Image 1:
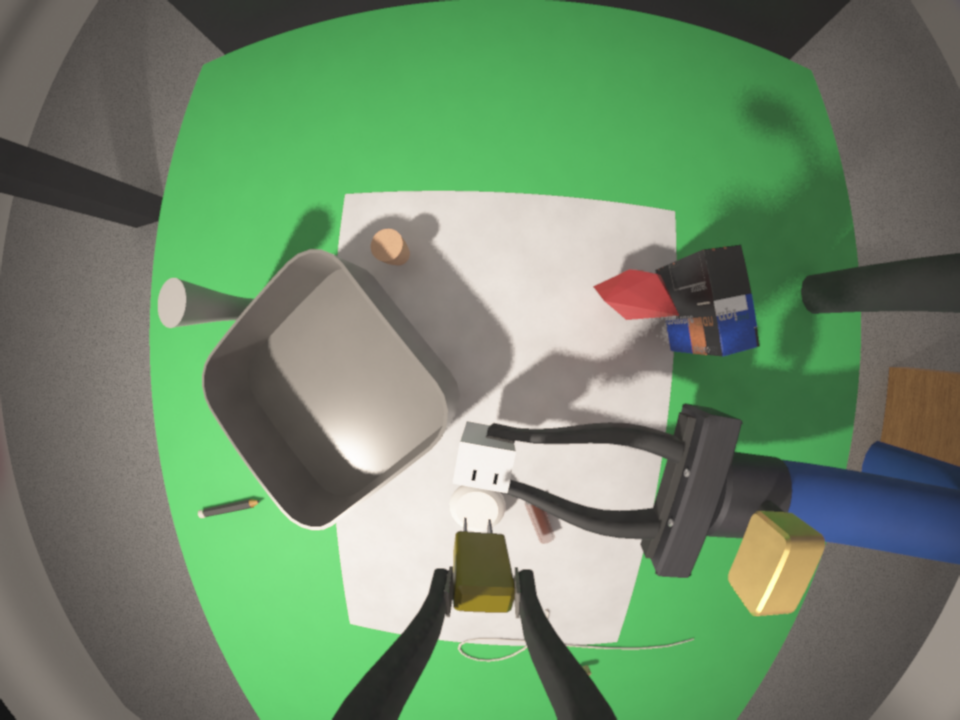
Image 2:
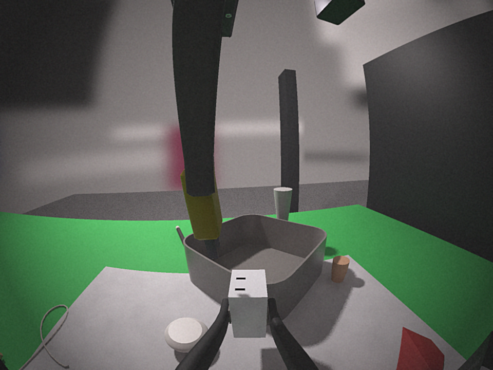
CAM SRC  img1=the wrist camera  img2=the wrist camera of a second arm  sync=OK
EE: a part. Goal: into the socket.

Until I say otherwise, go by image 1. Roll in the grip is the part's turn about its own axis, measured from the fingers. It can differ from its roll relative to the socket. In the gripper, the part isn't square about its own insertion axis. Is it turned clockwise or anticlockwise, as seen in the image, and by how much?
clockwise, 8°
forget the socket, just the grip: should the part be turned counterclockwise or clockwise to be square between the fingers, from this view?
counterclockwise
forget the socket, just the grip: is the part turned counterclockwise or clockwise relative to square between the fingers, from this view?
clockwise
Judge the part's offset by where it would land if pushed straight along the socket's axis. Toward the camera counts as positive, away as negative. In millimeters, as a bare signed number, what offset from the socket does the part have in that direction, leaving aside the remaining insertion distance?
-16.0
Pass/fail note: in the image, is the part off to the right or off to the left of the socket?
Off to the left
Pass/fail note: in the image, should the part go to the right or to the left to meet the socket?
To the right
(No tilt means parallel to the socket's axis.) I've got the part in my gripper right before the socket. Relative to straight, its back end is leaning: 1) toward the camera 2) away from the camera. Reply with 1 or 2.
2
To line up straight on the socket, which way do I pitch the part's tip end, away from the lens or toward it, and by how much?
Away from the lens, 5°
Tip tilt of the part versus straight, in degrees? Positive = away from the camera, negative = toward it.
-5°
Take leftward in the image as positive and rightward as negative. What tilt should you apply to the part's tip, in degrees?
-6°
